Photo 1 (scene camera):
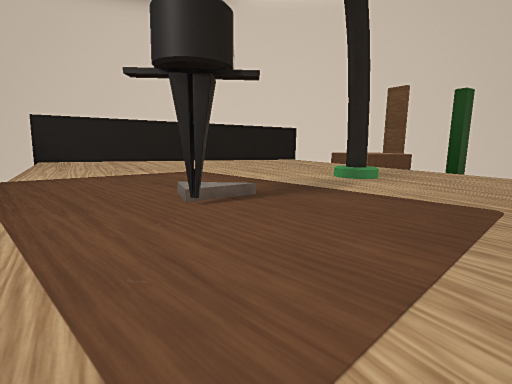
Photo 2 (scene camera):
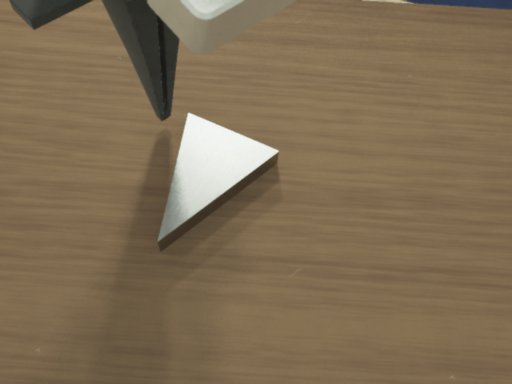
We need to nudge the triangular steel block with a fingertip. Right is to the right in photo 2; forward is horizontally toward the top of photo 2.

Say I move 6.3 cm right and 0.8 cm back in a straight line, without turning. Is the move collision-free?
No.
